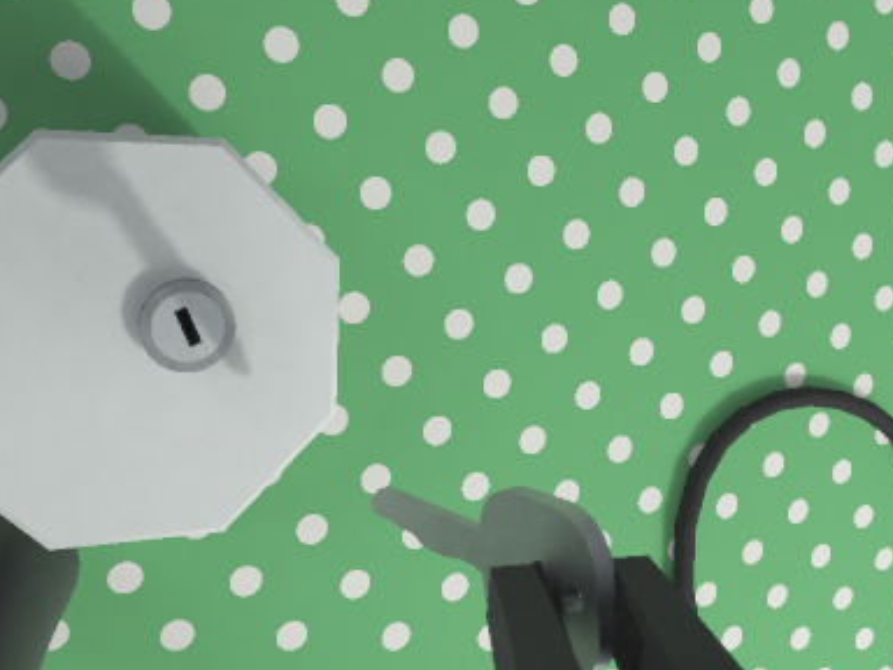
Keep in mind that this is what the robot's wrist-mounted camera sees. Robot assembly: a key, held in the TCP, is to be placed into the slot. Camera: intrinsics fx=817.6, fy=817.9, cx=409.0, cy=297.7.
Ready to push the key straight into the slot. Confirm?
No. Swing the key's tail end 15° to the left and 6° toward the bottom of the picture, pivoting on its leading end. Roll it 19° anticlockwise, as seen from its tail end. Shift the key 30 mm to the left and 31 mm toward the top of the picture. Then slide it straight in.
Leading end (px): [376, 503]
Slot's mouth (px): [188, 327]
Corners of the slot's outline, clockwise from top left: [173, 311], [186, 306], [202, 342], [189, 347]
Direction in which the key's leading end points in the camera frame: [-0.55, -0.03, 0.83]
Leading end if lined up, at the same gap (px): [196, 347]
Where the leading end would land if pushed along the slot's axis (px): [350, 468]
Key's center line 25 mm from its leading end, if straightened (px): [424, 565]
